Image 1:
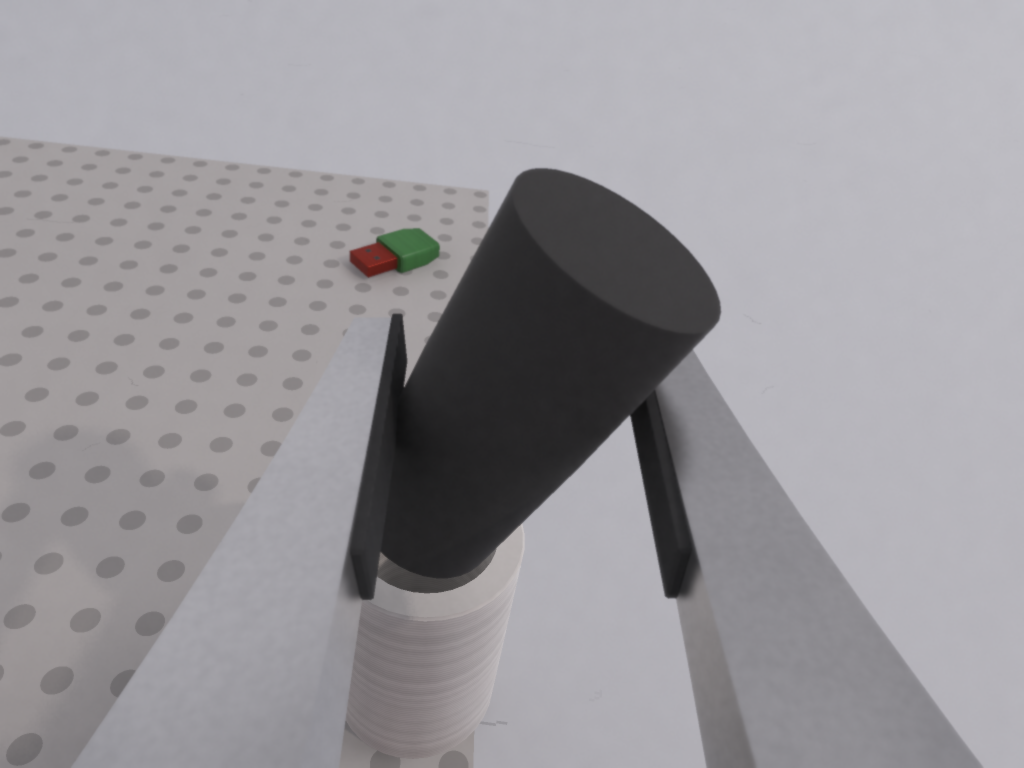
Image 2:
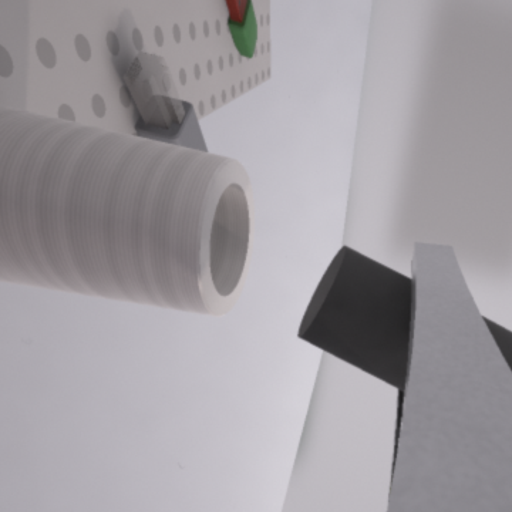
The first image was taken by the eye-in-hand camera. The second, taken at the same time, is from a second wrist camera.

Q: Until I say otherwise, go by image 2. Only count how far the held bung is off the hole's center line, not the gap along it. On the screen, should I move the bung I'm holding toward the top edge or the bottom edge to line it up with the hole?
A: top
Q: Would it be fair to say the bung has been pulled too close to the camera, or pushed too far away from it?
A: pulled
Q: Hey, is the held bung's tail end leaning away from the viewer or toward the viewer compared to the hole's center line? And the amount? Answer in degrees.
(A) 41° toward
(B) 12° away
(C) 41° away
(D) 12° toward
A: B
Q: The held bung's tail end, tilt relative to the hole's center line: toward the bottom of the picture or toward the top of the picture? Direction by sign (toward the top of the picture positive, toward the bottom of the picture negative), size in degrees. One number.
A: -18
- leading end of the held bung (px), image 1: x=426, y=511
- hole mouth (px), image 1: x=428, y=531
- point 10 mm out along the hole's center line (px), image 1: x=431, y=490
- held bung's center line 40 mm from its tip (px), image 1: x=593, y=281
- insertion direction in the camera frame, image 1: [-0.12, 0.75, 0.65]
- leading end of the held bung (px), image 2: x=320, y=291
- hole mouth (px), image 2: x=232, y=241
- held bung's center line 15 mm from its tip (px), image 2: x=389, y=325
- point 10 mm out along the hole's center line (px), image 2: x=283, y=251
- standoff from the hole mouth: 19.7 mm
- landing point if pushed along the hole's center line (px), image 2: x=209, y=271
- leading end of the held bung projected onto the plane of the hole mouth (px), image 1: x=420, y=595
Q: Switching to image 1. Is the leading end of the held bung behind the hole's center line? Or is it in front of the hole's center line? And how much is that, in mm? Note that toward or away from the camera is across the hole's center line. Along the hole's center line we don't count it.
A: in front, 11.7 mm
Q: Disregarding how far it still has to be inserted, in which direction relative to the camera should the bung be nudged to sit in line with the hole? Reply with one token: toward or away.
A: away
